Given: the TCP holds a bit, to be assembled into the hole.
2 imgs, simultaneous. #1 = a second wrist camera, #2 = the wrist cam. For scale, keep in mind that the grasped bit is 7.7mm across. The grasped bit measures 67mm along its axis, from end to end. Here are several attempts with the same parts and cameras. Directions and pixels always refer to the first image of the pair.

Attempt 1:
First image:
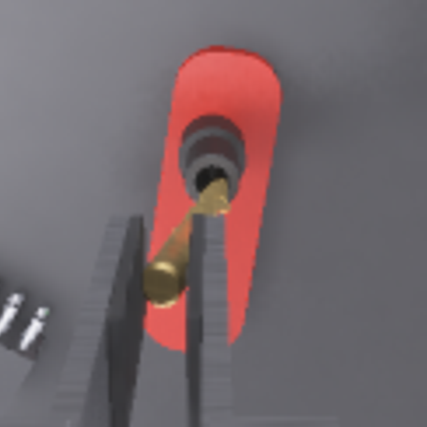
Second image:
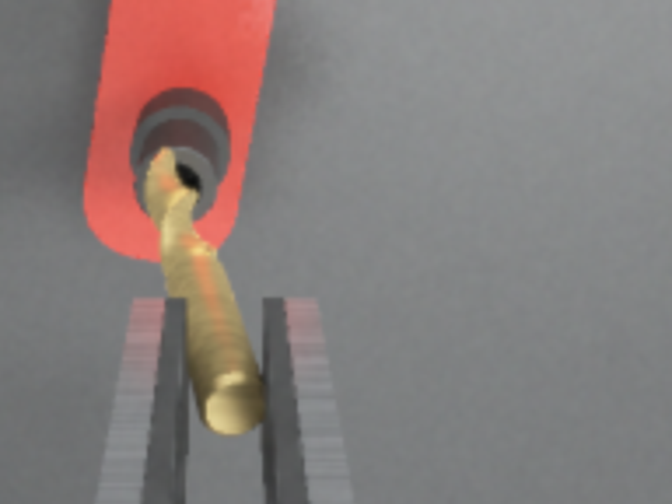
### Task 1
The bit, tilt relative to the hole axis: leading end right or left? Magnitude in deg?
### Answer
right, 9°

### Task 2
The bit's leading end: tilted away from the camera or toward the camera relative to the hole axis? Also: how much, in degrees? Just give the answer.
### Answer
away, 5°

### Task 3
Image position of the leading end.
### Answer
[220, 194]

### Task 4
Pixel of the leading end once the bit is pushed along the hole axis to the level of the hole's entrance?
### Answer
[220, 194]

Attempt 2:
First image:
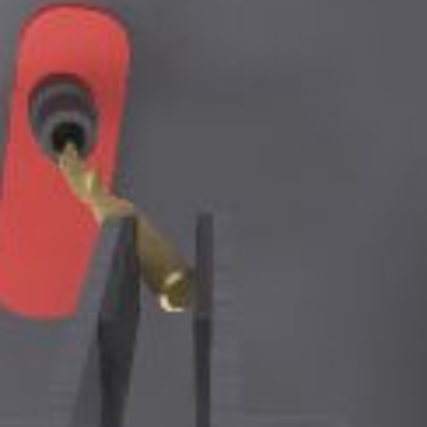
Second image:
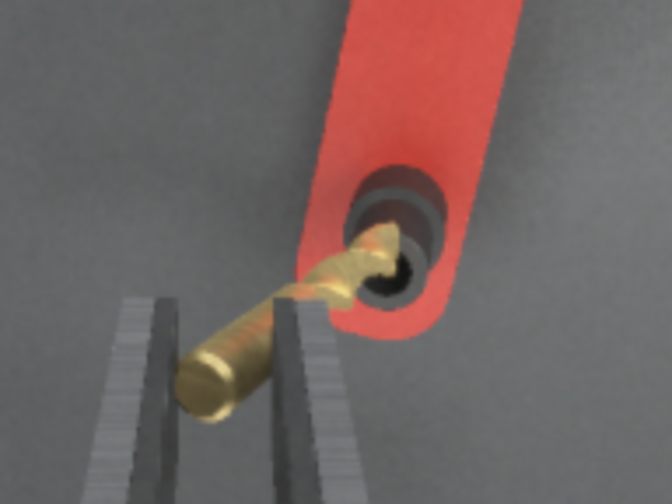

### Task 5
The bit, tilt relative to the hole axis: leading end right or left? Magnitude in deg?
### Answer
left, 12°

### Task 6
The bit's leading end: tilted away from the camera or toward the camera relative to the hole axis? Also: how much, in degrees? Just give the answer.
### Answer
toward, 6°

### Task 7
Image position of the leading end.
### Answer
[68, 157]

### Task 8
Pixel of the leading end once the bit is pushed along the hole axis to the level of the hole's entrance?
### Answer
[68, 157]

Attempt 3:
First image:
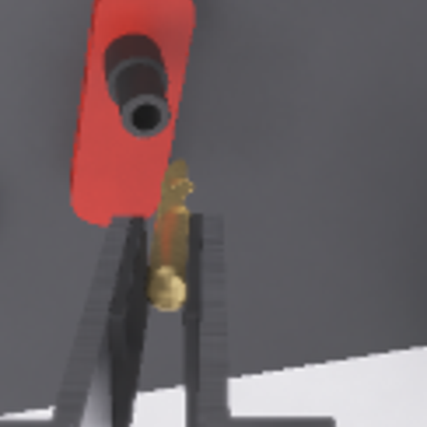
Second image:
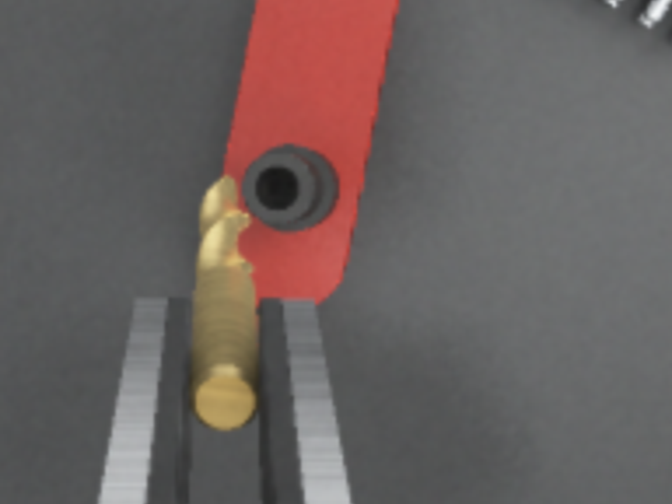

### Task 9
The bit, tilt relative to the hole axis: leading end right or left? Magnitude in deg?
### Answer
right, 7°

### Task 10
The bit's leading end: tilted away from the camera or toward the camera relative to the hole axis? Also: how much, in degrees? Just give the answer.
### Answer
away, 20°

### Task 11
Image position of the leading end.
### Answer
[179, 173]

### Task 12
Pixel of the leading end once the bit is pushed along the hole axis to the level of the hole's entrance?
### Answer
[162, 109]

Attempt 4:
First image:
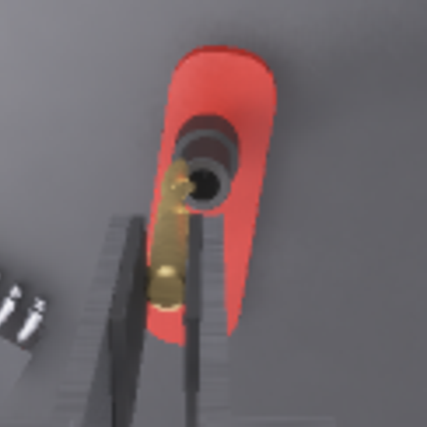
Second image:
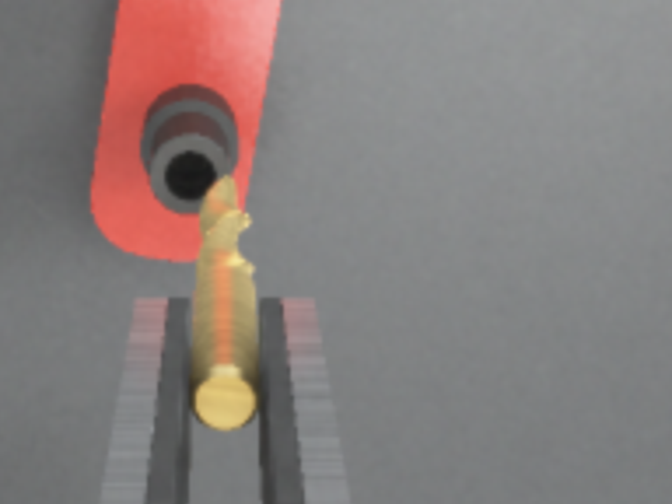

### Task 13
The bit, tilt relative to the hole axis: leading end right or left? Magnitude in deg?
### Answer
left, 1°

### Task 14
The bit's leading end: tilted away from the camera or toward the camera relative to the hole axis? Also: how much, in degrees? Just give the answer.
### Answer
away, 2°

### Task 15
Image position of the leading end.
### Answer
[179, 173]

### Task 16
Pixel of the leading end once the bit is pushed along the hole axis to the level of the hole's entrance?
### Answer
[179, 171]

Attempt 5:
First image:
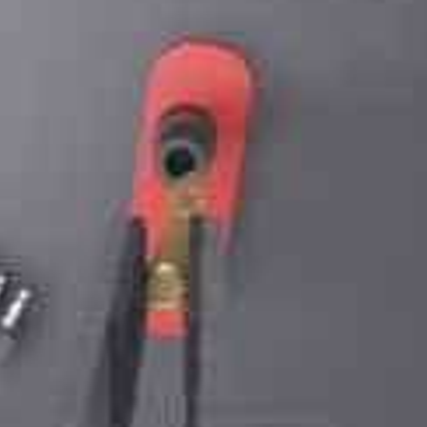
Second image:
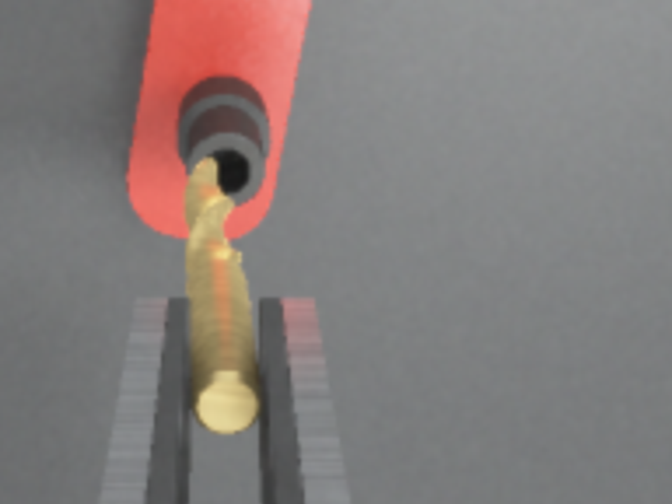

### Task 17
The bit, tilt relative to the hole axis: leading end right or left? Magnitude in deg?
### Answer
right, 2°

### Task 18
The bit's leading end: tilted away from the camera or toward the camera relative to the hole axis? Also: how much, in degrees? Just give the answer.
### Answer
away, 2°

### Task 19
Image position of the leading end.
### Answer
[192, 186]

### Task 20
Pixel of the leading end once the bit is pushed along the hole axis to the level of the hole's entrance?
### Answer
[193, 173]
